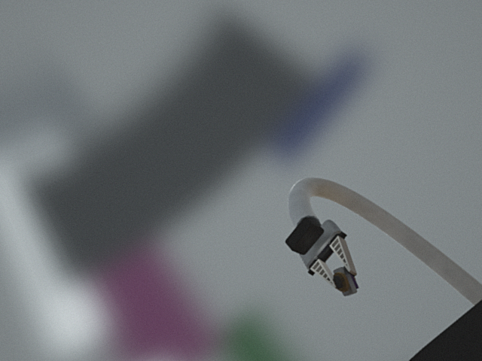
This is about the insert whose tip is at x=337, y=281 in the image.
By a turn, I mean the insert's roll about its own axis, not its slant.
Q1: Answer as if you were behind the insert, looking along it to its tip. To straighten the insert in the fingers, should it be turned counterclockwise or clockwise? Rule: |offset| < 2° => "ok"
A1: clockwise
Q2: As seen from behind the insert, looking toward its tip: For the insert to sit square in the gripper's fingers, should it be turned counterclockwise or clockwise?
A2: clockwise
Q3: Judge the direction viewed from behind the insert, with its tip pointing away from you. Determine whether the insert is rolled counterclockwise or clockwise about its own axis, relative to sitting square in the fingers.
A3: counterclockwise
